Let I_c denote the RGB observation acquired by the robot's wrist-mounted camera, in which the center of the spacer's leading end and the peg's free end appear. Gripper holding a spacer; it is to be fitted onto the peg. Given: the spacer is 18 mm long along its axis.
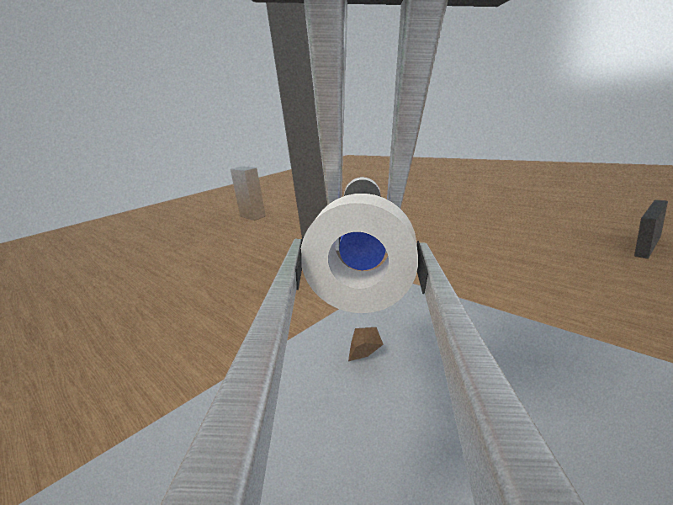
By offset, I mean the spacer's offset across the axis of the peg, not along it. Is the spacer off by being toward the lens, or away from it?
Toward the lens, 4.0 mm.
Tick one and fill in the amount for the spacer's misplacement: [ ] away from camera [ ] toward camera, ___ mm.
Toward camera, 4.0 mm
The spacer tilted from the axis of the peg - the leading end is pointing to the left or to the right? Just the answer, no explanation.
Right
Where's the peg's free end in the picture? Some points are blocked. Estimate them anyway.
(362, 248)
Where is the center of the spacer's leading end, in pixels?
(362, 245)
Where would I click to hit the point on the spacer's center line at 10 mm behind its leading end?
(360, 253)
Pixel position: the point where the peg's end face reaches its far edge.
(362, 270)
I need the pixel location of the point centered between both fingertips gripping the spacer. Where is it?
(359, 248)
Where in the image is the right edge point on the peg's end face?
(385, 248)
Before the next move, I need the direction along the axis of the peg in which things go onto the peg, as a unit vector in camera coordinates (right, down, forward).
[0.05, -0.31, 0.95]
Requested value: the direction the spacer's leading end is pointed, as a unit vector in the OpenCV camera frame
[0.15, -0.33, 0.93]
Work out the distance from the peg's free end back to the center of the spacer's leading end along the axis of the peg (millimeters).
7.8
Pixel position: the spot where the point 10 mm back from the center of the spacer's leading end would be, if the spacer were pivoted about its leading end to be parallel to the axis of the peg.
(362, 253)
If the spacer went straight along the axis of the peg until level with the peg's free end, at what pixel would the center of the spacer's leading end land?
(362, 240)
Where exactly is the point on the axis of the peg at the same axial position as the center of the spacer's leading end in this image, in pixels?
(362, 254)
